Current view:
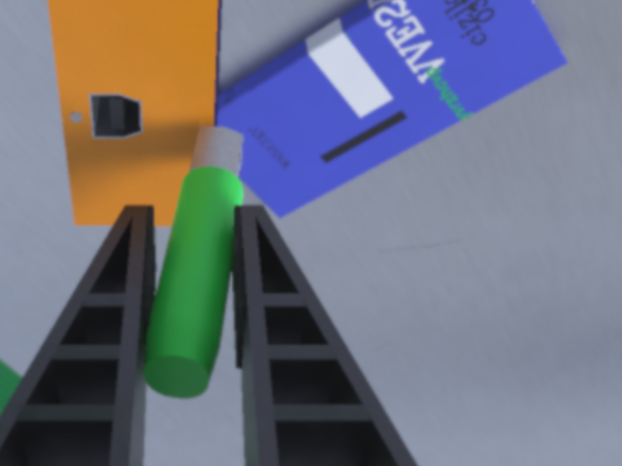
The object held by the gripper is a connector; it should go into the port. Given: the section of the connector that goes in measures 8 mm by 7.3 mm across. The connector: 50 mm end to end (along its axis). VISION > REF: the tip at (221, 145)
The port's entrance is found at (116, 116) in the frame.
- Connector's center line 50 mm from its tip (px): (176, 376)
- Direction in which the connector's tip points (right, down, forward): [0.14, -0.67, 0.73]
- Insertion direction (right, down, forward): [0.00, -0.70, 0.71]
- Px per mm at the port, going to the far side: 4.8
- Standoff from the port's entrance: 0.2 cm
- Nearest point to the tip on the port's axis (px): (115, 123)
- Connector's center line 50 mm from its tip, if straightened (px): (229, 388)
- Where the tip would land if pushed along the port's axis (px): (220, 139)
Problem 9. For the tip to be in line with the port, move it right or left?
Left
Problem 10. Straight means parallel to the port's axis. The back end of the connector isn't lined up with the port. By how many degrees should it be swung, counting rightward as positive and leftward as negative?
+8°
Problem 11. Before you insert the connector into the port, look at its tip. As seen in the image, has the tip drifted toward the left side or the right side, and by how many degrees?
The right side, 8 degrees
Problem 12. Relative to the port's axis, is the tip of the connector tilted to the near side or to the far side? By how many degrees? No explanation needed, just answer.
Far side, 2°
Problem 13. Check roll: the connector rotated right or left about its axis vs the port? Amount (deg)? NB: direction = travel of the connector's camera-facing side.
Left, 1°
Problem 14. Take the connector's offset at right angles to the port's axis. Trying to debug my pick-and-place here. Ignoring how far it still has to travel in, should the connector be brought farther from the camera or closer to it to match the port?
Closer
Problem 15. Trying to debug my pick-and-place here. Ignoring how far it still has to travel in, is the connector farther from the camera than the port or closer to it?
Farther
